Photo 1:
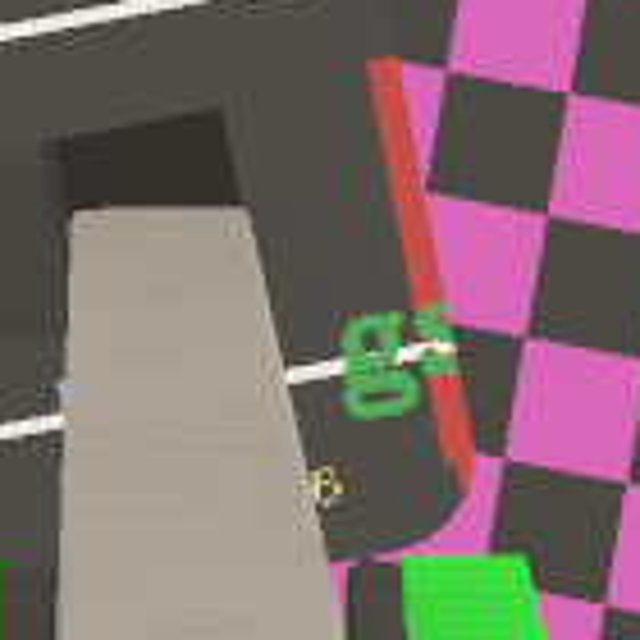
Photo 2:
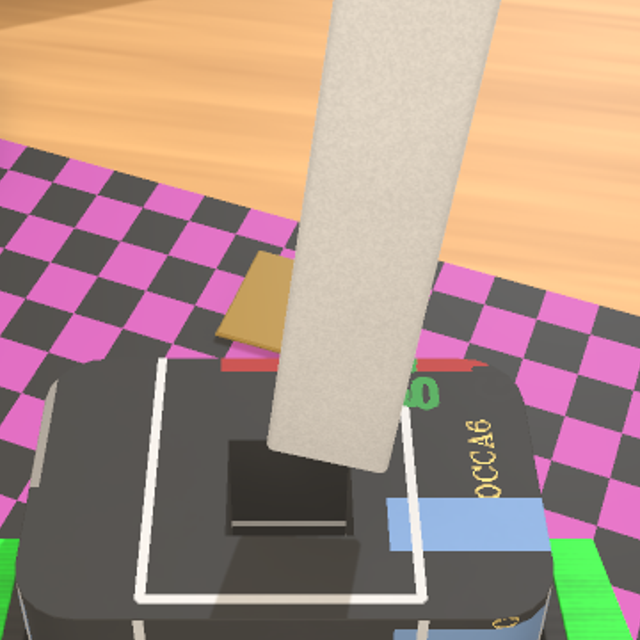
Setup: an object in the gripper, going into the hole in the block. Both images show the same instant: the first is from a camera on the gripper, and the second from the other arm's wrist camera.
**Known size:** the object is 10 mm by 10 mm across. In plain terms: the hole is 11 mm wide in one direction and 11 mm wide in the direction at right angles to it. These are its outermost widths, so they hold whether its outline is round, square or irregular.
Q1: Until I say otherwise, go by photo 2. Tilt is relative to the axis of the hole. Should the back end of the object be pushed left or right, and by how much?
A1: Left, 6°
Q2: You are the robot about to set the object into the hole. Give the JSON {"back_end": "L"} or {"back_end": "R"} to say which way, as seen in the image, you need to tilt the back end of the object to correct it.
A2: {"back_end": "L"}
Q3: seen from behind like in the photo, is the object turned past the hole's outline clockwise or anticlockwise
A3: clockwise
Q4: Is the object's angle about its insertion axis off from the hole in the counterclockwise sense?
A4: No.
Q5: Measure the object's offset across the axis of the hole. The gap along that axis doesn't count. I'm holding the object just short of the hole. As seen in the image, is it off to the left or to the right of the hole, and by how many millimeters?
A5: To the right, 3.8 mm
